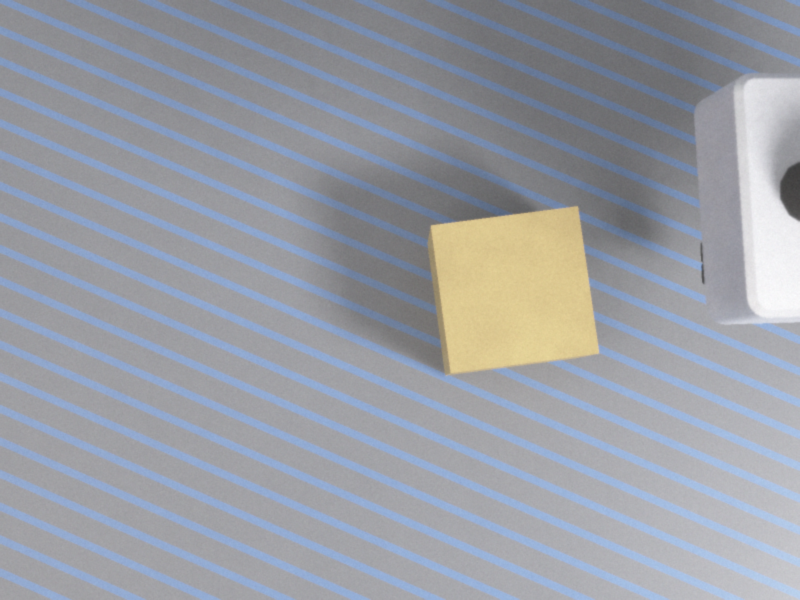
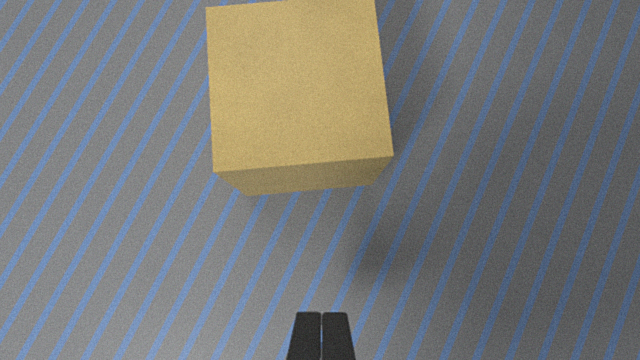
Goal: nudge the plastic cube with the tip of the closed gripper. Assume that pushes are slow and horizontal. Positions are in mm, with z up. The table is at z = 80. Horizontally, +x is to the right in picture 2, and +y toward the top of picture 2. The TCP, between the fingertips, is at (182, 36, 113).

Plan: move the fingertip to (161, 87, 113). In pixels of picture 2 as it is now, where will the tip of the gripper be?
(247, 151)

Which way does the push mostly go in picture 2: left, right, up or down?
up

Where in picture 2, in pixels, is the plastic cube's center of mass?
(301, 109)

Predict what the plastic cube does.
It slides, and turns clockwise by about 20° (seen from above).

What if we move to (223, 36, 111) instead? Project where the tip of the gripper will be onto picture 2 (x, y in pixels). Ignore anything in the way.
(474, 335)

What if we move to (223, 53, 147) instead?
(539, 282)

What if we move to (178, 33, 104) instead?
(306, 343)

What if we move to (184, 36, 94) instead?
(327, 324)

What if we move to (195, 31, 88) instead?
(361, 337)

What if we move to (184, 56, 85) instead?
(327, 259)
